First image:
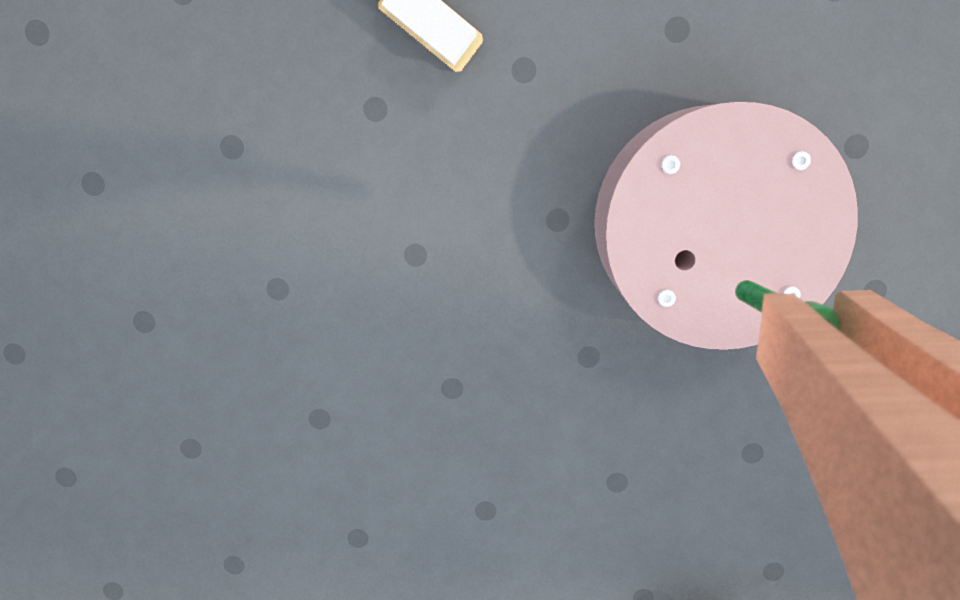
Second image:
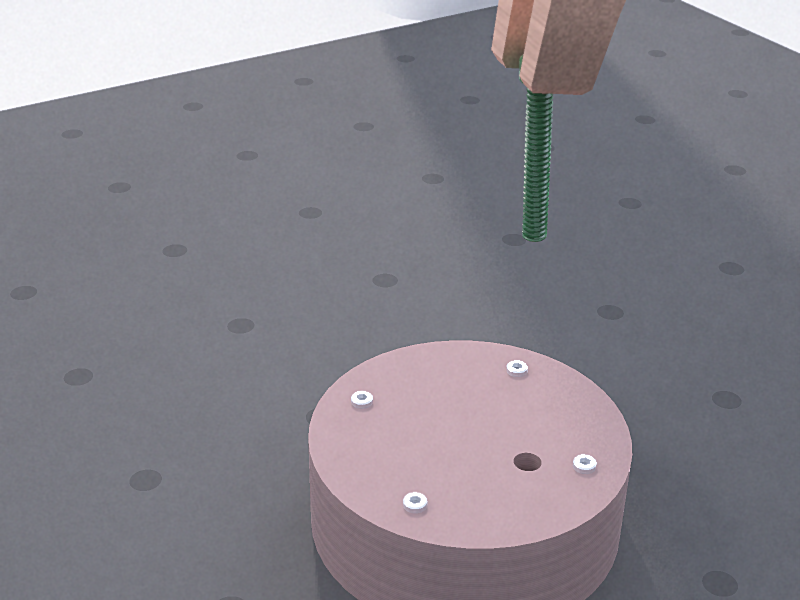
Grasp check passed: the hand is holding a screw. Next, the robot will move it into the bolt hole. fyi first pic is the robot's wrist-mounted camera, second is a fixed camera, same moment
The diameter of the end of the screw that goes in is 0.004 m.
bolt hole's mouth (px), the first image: x=685, y=260
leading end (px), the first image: x=745, y=290
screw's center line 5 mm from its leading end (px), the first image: x=755, y=295
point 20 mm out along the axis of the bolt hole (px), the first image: x=709, y=276
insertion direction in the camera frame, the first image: [0.02, -0.23, 0.97]
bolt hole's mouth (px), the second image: x=527, y=461
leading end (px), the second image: x=534, y=235
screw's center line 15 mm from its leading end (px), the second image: x=537, y=151
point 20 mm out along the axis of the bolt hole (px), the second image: x=535, y=372
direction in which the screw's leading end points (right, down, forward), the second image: [0.03, 0.81, 0.59]
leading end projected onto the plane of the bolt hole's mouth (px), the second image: x=514, y=474
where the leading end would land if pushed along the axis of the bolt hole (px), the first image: x=675, y=245

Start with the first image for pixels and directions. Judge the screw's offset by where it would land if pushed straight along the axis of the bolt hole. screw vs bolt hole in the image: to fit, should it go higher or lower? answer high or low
low

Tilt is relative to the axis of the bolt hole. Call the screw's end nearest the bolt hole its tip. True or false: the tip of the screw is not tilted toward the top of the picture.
True

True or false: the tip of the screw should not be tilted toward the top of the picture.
False
